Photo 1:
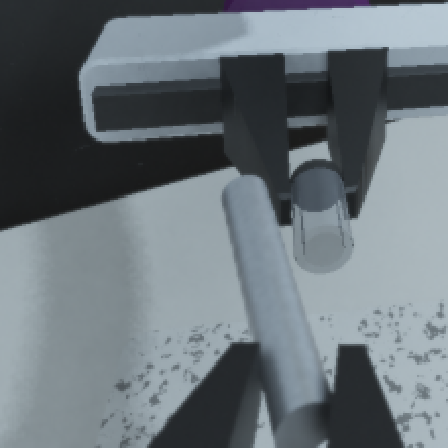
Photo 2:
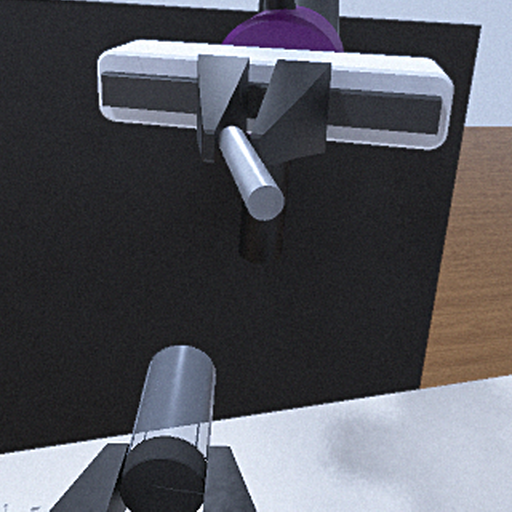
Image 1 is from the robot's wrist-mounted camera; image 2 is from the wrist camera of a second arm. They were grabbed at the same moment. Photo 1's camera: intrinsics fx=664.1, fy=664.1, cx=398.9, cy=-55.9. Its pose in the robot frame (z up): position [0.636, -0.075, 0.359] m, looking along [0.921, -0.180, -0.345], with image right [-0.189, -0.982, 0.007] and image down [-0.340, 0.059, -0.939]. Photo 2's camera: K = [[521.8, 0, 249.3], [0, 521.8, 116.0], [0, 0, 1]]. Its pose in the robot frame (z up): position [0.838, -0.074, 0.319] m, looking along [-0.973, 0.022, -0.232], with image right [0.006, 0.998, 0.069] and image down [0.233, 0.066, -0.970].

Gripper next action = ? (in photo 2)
Tilt the grasped peg's tail end 11 deg right, pivoting on its tip. Shift the grasped peg 14 mm left and 30 mm away from the camera. Then push it straight in.
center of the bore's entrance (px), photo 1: [324, 249]
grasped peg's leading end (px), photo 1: [243, 194]
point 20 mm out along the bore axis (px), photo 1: [332, 326]
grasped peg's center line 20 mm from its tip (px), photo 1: [266, 277]
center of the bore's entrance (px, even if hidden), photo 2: [182, 373]
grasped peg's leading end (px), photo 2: [265, 203]
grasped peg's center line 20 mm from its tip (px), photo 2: [247, 169]
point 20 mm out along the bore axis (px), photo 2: [192, 309]
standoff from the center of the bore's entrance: 16 mm
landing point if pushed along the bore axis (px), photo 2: [268, 242]
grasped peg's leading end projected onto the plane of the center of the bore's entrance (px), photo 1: [246, 141]
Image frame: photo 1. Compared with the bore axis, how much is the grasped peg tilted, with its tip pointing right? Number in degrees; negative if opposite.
-11
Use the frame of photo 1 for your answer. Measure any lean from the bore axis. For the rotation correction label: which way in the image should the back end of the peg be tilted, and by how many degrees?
Left, 11°
